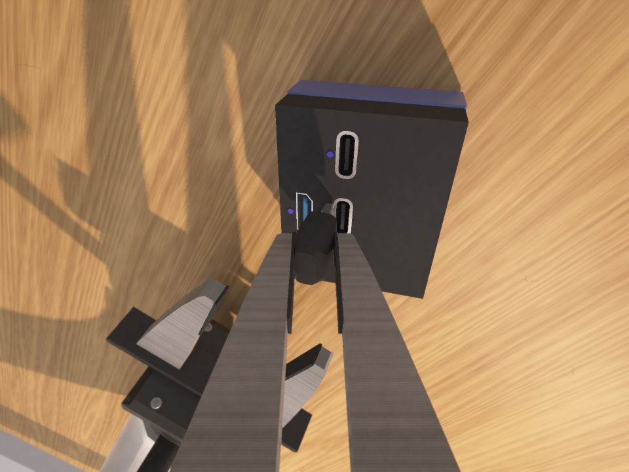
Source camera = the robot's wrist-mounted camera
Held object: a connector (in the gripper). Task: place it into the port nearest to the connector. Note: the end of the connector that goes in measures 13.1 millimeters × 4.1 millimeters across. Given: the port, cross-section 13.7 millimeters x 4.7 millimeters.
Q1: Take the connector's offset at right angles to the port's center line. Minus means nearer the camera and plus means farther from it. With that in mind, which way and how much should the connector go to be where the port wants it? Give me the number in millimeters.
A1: -1.2 mm
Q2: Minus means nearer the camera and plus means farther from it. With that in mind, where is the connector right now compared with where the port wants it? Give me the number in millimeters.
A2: +1.2 mm
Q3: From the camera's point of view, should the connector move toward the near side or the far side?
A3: Toward the near side.
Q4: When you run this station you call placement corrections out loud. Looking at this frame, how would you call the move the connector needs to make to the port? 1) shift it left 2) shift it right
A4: 2
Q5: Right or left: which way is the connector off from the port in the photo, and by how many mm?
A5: Left, 4.0 mm
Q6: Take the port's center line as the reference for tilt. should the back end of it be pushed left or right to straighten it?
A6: right
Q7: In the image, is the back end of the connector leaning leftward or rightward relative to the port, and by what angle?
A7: Leftward, 3°
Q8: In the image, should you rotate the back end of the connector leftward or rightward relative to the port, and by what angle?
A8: Rightward, 3°
